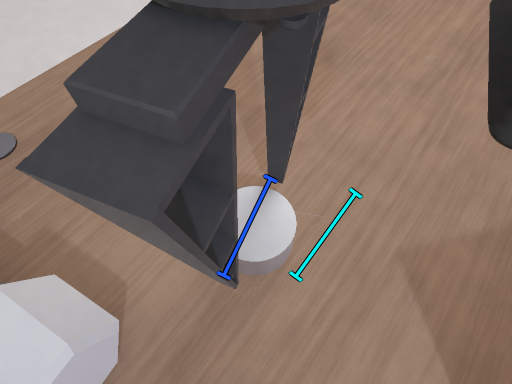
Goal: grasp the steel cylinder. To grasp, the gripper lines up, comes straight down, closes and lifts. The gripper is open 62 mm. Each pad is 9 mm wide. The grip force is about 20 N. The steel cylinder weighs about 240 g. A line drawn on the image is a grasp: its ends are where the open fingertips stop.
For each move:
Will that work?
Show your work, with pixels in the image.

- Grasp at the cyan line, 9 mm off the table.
Open fingertips: (295, 276) and (355, 193)
Way in: clear.
Between the pads: nothing. They close 6 mm to the side of it.
Answer: No.
